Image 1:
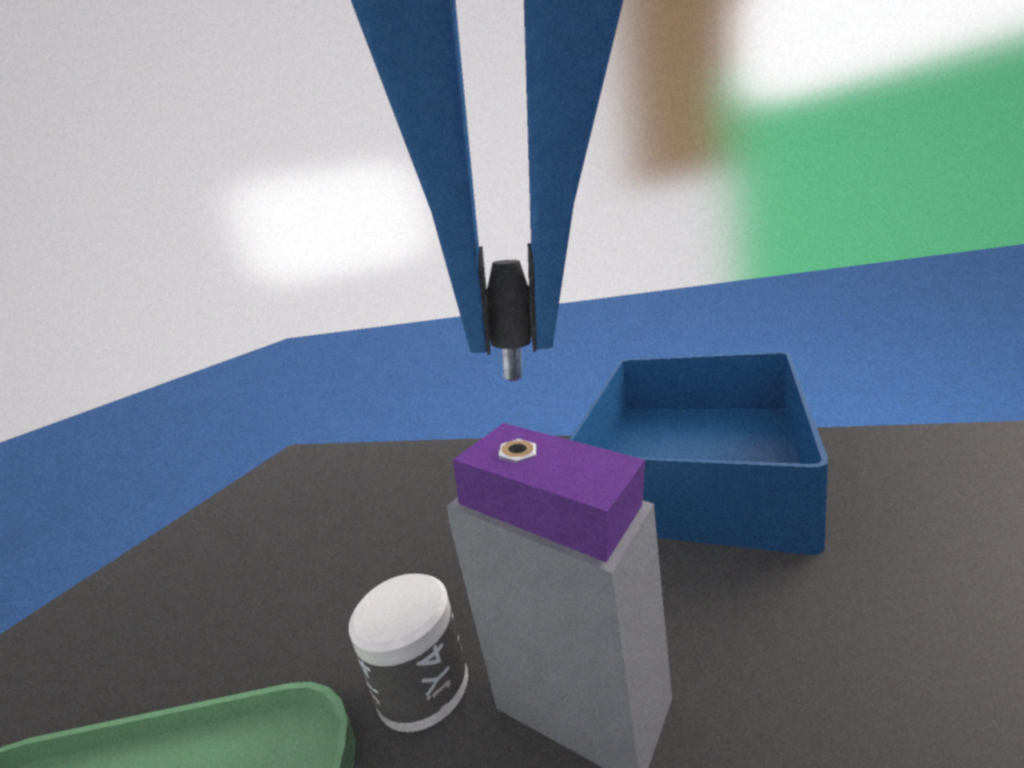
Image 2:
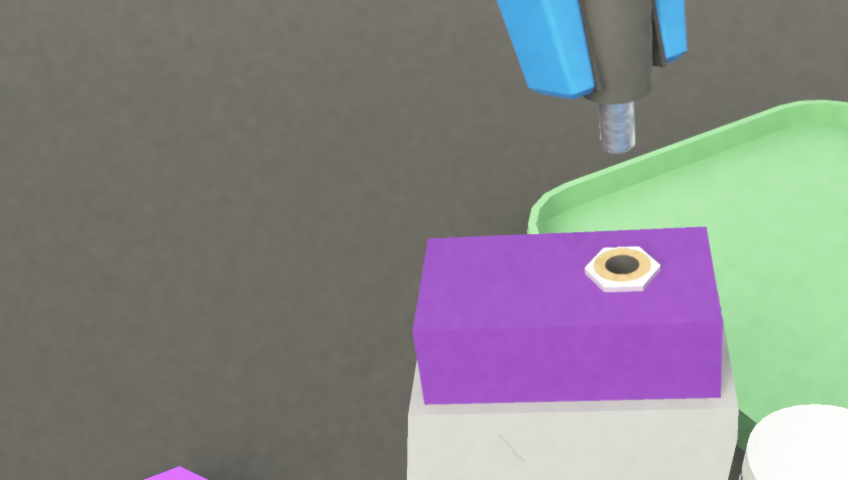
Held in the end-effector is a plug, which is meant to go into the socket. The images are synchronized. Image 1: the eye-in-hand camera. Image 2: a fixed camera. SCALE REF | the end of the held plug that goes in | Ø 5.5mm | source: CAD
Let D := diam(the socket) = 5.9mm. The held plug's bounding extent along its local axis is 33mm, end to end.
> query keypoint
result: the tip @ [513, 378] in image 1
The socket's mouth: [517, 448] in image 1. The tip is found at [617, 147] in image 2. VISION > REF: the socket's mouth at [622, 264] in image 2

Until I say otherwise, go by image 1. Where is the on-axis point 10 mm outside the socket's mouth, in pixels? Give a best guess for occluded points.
[515, 419]
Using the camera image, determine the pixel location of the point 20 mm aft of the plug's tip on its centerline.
[509, 311]
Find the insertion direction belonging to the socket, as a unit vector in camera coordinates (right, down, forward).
[0.06, 0.92, 0.39]
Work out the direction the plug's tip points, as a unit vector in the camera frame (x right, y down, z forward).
[0.06, 0.92, 0.39]
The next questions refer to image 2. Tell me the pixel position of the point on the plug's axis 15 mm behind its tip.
[614, 64]
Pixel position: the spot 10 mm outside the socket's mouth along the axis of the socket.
[620, 216]
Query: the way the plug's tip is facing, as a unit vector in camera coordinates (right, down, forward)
[0.12, 0.82, 0.56]
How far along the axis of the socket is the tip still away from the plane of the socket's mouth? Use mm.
23 mm
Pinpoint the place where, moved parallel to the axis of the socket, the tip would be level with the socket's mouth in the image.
[621, 264]
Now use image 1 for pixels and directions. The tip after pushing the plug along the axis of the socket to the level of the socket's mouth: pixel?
[517, 448]
